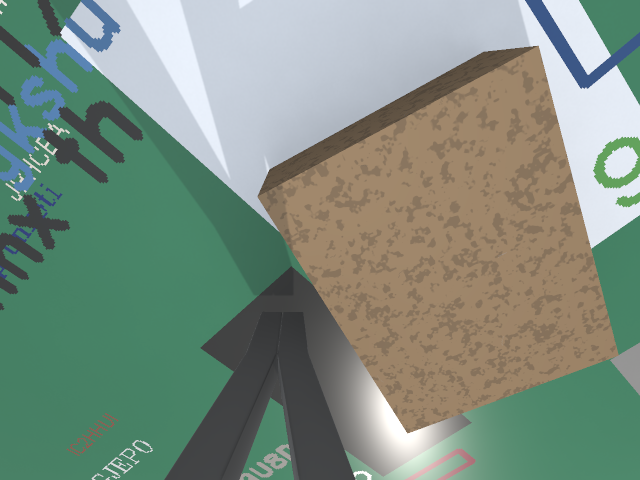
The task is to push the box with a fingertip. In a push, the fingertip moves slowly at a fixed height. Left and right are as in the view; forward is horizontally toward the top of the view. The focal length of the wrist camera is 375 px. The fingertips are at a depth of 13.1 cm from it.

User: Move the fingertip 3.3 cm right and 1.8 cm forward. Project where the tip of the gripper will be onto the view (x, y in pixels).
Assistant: (381, 279)

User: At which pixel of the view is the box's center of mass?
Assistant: (441, 261)

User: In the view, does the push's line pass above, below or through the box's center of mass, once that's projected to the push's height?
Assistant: Through it

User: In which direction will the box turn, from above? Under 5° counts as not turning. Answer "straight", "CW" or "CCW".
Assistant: straight
